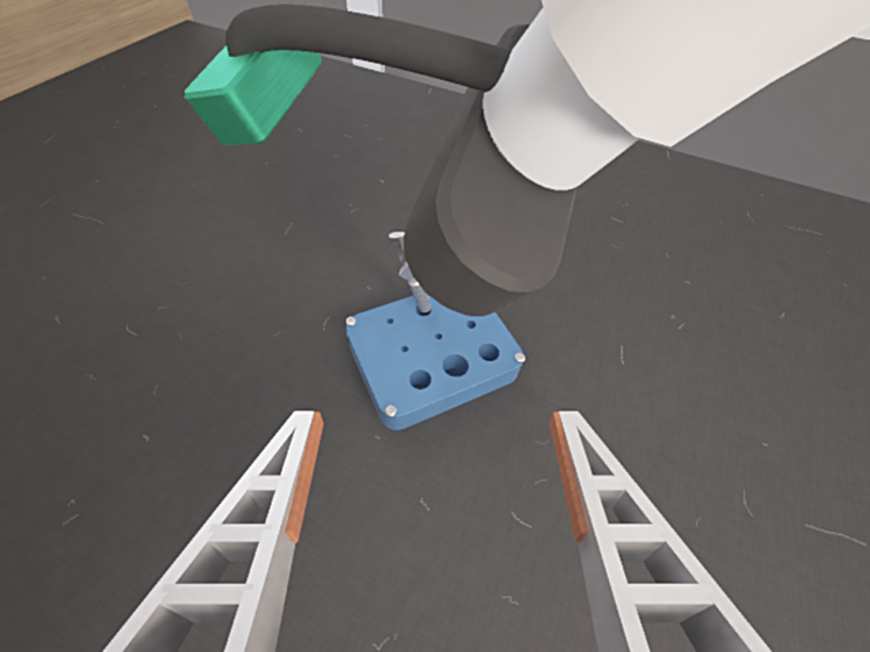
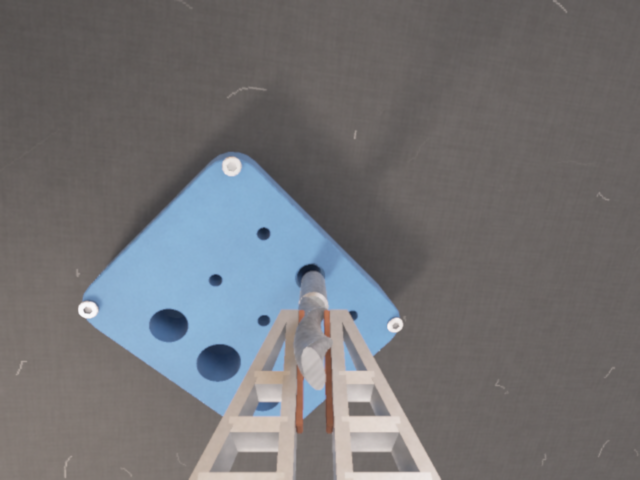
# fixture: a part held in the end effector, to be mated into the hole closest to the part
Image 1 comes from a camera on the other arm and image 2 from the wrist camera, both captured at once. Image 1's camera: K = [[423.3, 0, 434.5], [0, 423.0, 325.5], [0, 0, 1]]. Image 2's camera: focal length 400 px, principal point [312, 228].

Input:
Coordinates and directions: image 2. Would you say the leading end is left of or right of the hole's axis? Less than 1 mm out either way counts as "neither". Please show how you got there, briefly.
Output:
Leading end at [313, 282], hole at [310, 277]
Gap along the axis ≈ 2.0 mm
Pushed straight in, it lands at [312, 280]
Its miss has a component of 0.8 px right
Scale that way ≈ 2.51 px/mm
Offset = 0.8 / 2.51 = 0.3 mm
=> neither
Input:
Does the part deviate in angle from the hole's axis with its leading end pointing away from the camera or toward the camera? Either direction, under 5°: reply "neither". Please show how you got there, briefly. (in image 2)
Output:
Leading end at [313, 282]
50 mm back along its center line: [313, 323]
If it were straight, that would be at [342, 356]
The difference has a component of 38.2 px toward the camera
At about 3.14 px/mm, that's 38.2 / 3.14 = 12.2 mm
Its tail end leans asin(12.2 / 50) = 14° that way, so its leading end points away from the camera
=> Away
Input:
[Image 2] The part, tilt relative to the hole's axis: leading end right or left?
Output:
Right
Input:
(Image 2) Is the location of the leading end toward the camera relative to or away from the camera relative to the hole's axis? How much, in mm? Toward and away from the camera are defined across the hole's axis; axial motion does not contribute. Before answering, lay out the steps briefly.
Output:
Image 2: leading end at [313, 282], hole at [310, 277]
Image 1: leading end at [425, 307], hole at [423, 309]
Let g be the gap along the axis, d the offset away from image 2's camera, and s the offset to the right in image 2
s ≈ 0.3 mm
In image 2 it looks 2.4 mm out along the axis: 0.42 g + 0.91 d = 2.4
In image 1 it looks 1.6 mm out along the axis: 0.62 g + 0.04 d + 0.78 s = 1.6
Solving: g = 2.1 mm, d = 1.7 mm
=> Away, 1.7 mm
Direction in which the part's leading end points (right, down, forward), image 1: [0.19, 0.50, 0.84]
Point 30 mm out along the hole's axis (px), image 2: [324, 313]
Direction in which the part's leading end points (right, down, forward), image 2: [0.00, -0.09, 1.00]
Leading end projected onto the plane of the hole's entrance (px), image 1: [425, 309]
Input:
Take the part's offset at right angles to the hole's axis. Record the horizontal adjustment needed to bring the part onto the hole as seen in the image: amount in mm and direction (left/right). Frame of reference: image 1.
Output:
1.7 mm left
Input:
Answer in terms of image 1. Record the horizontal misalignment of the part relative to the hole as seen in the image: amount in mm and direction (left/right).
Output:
1.7 mm right
